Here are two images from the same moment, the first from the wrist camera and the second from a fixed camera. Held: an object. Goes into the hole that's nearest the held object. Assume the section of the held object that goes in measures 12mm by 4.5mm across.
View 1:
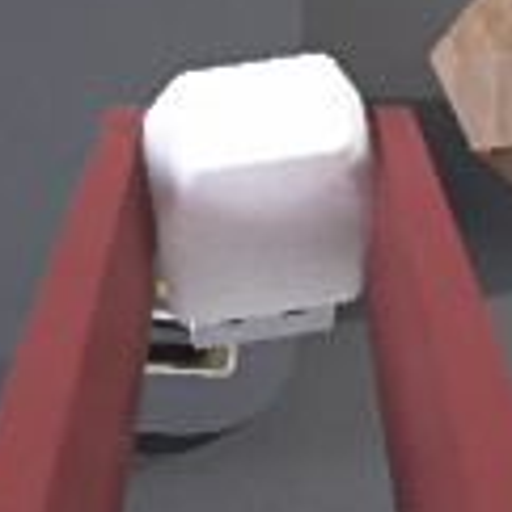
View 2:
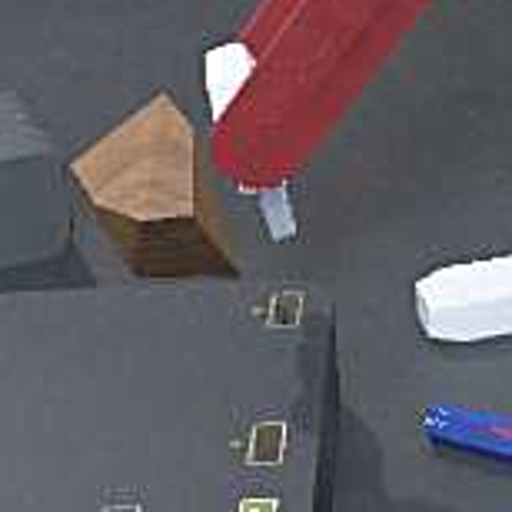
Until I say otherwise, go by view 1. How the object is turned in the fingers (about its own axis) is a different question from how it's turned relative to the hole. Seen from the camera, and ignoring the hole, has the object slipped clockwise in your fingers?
No
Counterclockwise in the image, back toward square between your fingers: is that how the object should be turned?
No
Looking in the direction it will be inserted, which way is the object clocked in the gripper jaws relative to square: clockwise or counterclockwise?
Counterclockwise
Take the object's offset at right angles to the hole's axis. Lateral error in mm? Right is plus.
6 mm
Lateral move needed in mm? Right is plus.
-6 mm
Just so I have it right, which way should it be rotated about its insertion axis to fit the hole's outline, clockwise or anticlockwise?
Clockwise
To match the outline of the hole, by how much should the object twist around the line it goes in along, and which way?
Clockwise, 9.9°.
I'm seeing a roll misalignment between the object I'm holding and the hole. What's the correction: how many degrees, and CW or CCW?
9.9° CW
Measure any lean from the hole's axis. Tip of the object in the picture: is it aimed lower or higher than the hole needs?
lower
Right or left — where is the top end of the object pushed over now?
It is pushed over to the left.
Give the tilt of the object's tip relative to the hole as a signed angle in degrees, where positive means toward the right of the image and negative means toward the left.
+10.8°
